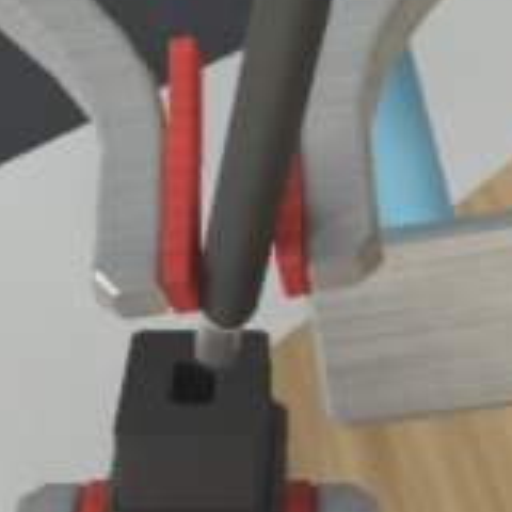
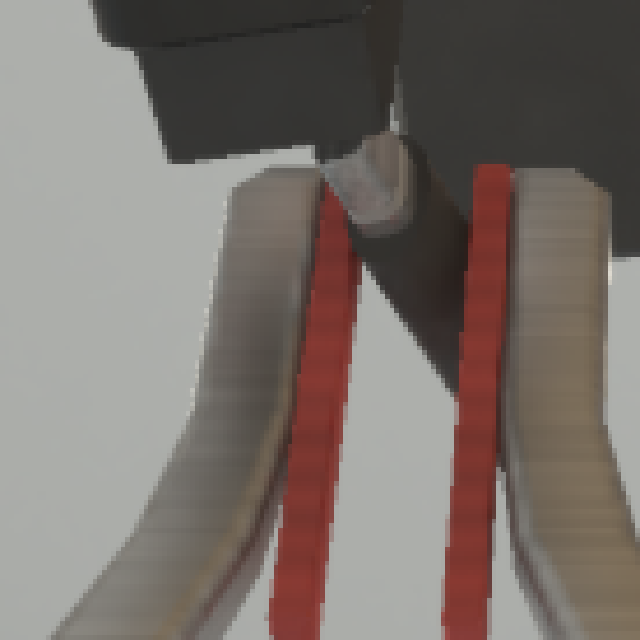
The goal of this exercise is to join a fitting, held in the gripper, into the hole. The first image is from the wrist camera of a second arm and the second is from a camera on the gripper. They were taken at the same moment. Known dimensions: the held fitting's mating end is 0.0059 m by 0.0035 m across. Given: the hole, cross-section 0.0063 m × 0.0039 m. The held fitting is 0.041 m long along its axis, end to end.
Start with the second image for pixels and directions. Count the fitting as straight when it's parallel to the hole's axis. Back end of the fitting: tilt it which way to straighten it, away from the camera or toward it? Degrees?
Toward the camera, 7°
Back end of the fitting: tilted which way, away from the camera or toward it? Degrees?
Away from the camera, 7°
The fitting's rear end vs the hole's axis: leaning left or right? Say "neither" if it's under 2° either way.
right
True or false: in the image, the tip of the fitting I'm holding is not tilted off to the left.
False
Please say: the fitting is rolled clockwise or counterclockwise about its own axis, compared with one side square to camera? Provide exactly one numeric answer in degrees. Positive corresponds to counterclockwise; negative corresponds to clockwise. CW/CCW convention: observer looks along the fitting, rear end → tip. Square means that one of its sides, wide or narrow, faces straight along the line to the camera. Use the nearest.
26
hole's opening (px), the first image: [194, 381]
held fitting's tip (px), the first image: [216, 342]
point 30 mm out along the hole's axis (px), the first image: [177, 78]
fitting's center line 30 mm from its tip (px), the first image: [276, 74]
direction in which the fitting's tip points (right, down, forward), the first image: [-0.20, 0.77, 0.61]
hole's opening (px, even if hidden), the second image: [291, 71]
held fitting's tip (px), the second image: [340, 123]
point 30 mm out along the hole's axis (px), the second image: [392, 453]
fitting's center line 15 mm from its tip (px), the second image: [439, 276]
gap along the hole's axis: 0.004 m
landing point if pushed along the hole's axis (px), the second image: [325, 66]
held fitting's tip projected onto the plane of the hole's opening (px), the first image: [218, 380]
